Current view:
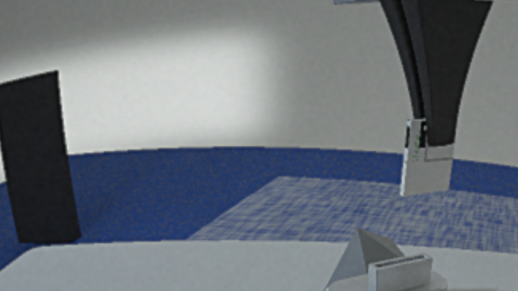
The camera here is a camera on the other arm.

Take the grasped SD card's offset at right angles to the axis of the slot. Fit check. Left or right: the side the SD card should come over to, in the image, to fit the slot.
Left
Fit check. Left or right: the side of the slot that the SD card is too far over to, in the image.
Right
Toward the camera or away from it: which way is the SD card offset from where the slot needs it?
Away
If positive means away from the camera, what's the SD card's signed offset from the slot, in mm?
+6.7 mm
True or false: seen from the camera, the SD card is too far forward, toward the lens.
False
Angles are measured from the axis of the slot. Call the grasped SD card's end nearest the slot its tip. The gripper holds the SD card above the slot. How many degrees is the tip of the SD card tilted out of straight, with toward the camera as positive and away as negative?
-3.2°
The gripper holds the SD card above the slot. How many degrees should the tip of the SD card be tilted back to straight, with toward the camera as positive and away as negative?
+3.2°
